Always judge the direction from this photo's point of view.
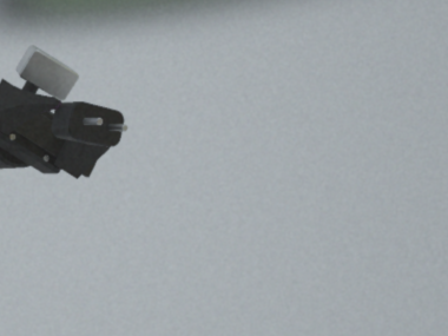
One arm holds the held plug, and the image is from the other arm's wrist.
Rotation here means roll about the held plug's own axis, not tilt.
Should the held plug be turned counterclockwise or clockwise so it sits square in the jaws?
clockwise
